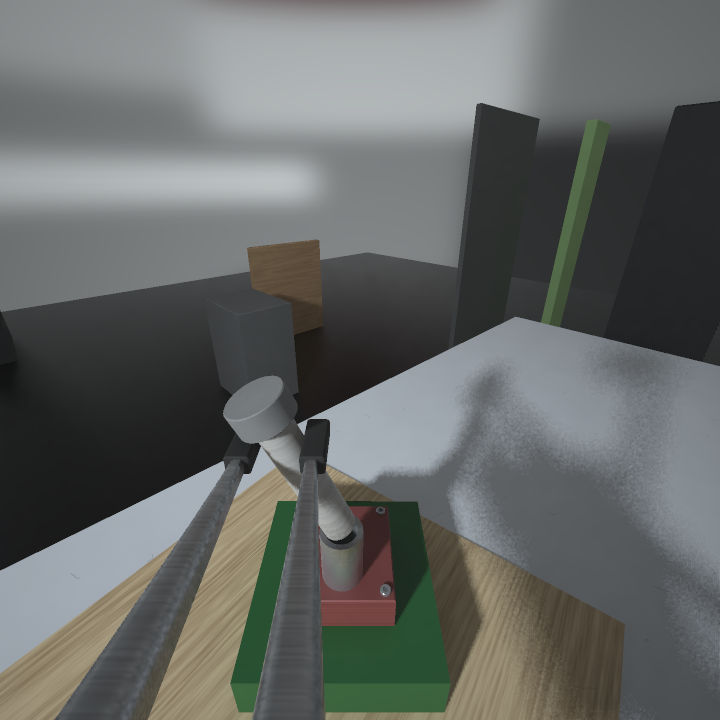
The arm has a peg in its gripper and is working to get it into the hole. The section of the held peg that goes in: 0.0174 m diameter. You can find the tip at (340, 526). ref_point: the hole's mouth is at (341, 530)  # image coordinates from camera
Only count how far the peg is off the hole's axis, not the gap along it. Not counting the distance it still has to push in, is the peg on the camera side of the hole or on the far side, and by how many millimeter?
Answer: On the camera side, 3.9 mm.
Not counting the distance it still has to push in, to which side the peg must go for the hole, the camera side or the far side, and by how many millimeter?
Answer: To the far side, 3.9 mm.
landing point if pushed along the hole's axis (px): (341, 536)
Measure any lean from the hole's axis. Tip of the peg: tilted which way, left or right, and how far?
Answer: 21.0° to the right
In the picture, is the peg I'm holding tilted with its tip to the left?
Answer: No
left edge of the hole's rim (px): (324, 531)
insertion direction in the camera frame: [0.00, 0.90, 0.43]
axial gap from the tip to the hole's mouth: 7.7 mm
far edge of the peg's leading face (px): (340, 514)
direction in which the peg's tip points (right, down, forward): [0.35, 0.79, 0.51]
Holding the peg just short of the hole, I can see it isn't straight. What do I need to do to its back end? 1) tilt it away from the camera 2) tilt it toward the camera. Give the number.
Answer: 1
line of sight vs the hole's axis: 39.4°
